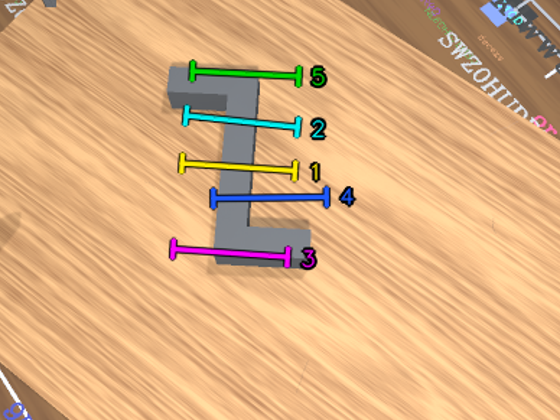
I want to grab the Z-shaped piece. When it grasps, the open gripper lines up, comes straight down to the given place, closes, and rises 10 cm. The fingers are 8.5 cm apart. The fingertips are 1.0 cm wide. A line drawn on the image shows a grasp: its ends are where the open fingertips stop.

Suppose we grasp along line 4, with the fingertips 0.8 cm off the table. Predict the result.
It's held firmly, and lifts cleanly.
